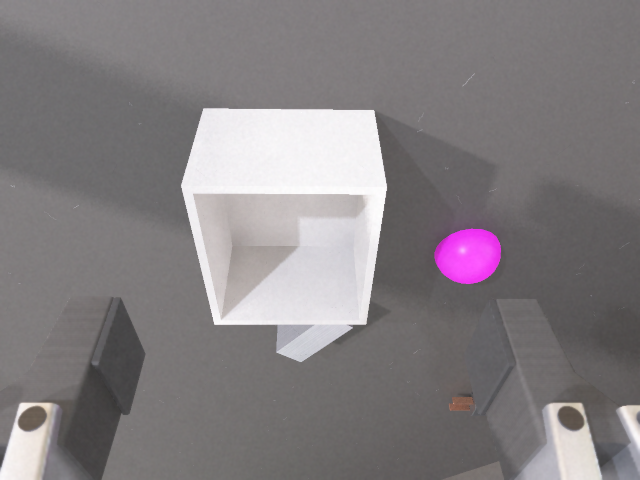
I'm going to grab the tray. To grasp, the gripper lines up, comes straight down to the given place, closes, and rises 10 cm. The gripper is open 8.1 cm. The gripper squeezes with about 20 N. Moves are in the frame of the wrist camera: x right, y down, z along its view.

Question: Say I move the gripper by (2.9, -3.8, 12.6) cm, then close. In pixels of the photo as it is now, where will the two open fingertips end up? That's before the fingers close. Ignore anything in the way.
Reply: (289, 204) and (452, 206)

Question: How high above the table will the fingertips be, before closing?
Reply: 3.2 cm

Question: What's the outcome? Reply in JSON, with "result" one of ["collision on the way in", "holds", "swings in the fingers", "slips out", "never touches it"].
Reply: {"result": "holds"}

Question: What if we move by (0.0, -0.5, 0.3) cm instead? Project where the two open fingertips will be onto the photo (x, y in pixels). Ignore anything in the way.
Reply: (139, 305) and (470, 307)

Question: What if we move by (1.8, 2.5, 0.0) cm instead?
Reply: (209, 433) and (549, 433)

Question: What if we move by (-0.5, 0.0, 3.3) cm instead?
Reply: (159, 307) and (423, 308)

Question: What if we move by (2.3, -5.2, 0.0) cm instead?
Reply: (231, 108) and (569, 113)

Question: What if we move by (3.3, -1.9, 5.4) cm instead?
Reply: (288, 245) and (519, 247)

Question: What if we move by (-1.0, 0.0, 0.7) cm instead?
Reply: (106, 321) and (427, 322)

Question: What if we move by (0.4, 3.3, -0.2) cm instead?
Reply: (148, 470) and (493, 469)

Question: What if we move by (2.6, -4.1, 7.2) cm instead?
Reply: (274, 188) and (483, 190)
